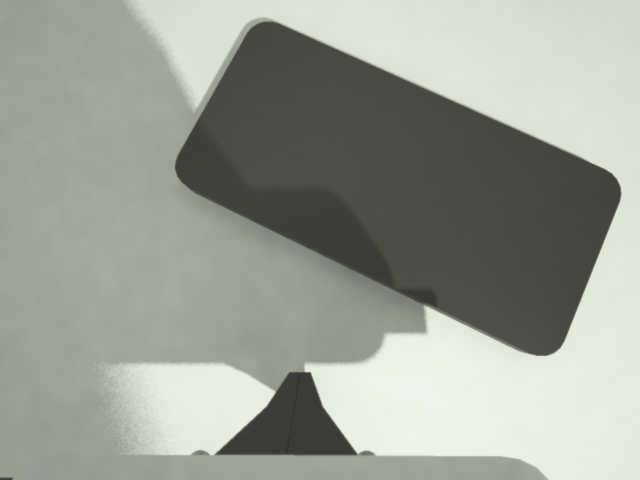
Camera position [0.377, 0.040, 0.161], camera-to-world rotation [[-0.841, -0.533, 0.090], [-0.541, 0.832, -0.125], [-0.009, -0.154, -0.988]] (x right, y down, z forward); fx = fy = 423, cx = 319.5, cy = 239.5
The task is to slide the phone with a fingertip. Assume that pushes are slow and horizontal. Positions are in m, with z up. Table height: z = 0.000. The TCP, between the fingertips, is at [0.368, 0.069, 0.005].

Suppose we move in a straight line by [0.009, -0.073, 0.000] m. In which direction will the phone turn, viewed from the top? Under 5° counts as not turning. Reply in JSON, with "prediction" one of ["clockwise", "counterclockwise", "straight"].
{"prediction": "straight"}
